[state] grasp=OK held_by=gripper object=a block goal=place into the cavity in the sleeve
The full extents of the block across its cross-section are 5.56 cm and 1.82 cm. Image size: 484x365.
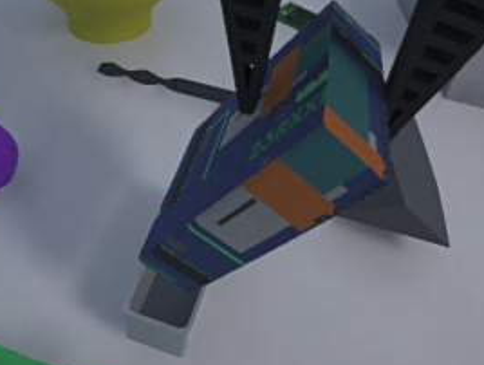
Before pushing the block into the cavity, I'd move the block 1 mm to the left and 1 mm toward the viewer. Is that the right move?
No. Swing the block's rear end 30° to the left and 2° away from the viewer, pivoting on its bottom. Then make that move, and slide it straight in.
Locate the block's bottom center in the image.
(194,201)
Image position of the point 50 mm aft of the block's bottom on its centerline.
(316,107)
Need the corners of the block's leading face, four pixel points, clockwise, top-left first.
(196,126), (237,158), (192,295), (136,260)
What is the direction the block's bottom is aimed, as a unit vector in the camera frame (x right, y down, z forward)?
[-0.54, 0.45, 0.71]
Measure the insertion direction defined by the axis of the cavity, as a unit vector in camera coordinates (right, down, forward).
[-0.06, 0.62, 0.78]
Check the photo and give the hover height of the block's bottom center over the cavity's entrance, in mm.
25 mm
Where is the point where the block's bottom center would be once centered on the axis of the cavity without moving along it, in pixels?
(191,203)
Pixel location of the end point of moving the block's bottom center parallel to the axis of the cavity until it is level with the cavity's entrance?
(188,245)
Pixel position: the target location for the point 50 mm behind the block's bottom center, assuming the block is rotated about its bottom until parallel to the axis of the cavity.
(212,63)
